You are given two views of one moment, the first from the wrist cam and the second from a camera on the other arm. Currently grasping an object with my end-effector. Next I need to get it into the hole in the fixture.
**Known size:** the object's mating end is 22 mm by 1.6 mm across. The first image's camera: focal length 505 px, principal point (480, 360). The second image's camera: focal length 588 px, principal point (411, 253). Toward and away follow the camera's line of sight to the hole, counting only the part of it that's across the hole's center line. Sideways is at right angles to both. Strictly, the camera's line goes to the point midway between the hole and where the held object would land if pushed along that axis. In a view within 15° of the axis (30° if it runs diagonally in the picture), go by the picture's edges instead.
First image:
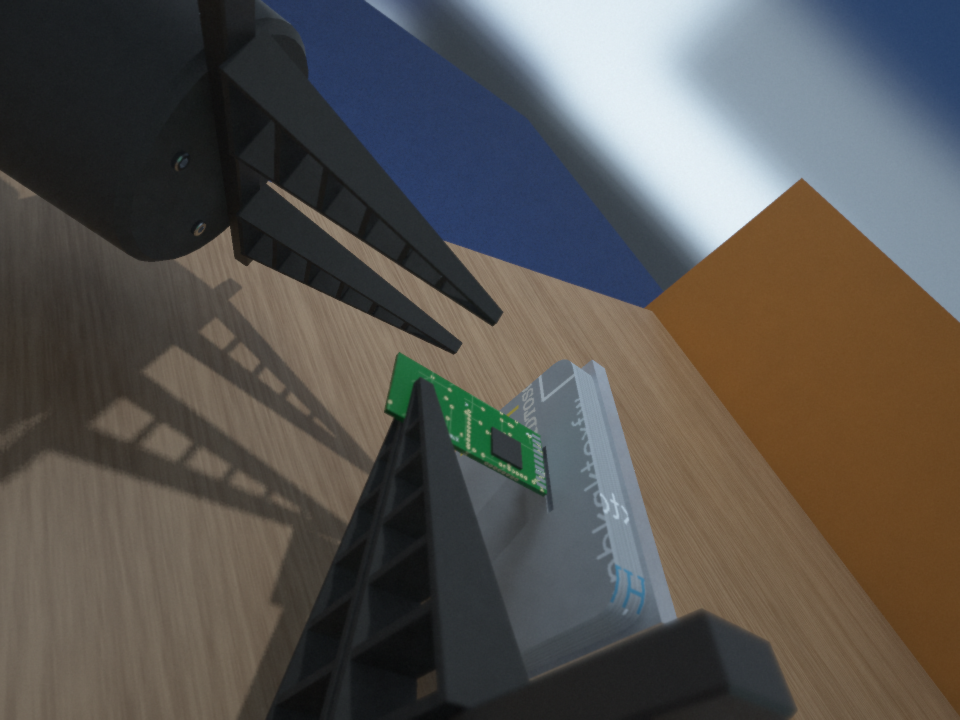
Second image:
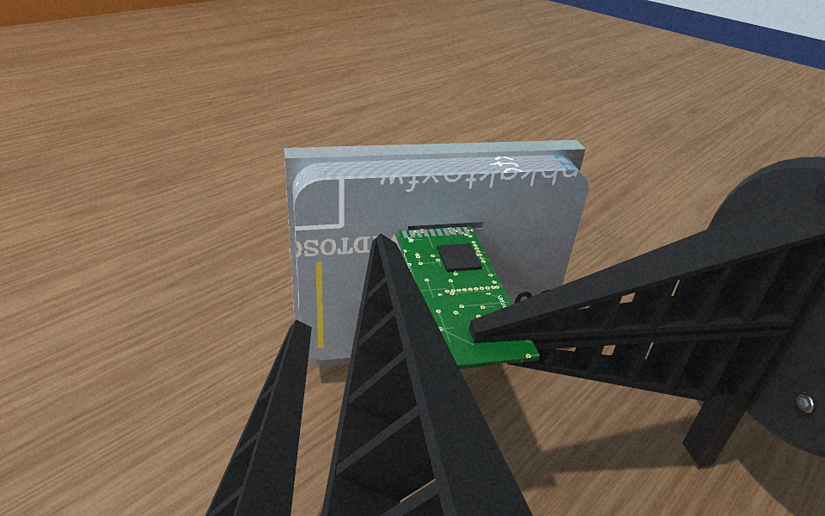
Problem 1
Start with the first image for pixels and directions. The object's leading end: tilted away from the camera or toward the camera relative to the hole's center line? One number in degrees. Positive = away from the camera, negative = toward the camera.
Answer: 0
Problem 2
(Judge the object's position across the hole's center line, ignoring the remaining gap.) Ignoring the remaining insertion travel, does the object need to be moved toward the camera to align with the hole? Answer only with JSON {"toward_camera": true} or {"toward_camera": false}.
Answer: {"toward_camera": true}
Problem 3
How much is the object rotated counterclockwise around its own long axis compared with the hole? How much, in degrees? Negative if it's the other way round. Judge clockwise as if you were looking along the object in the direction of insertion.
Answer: 0
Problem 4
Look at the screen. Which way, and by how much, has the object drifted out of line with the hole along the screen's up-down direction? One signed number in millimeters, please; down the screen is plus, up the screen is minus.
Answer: -2.7 mm
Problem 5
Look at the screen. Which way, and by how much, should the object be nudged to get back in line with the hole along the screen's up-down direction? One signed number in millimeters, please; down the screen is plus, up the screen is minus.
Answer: +2.7 mm
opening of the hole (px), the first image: (546, 477)
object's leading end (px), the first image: (542, 464)
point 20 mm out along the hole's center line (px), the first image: (493, 448)
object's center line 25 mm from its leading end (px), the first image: (476, 427)
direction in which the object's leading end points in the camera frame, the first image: [0.78, 0.49, 0.39]
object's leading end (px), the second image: (433, 230)
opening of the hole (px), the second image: (446, 227)
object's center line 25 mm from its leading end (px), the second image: (457, 284)
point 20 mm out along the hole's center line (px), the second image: (465, 268)
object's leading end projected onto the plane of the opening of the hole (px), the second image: (432, 228)
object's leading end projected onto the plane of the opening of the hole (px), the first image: (545, 466)
